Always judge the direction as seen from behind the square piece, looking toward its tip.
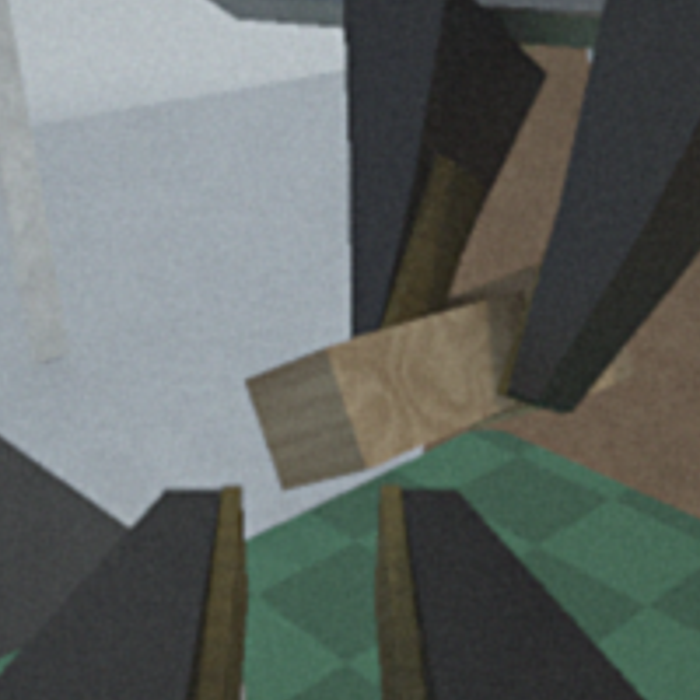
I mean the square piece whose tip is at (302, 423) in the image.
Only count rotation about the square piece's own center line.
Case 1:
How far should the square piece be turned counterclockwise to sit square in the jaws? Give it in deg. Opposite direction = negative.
30

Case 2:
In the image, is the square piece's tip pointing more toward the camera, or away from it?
toward
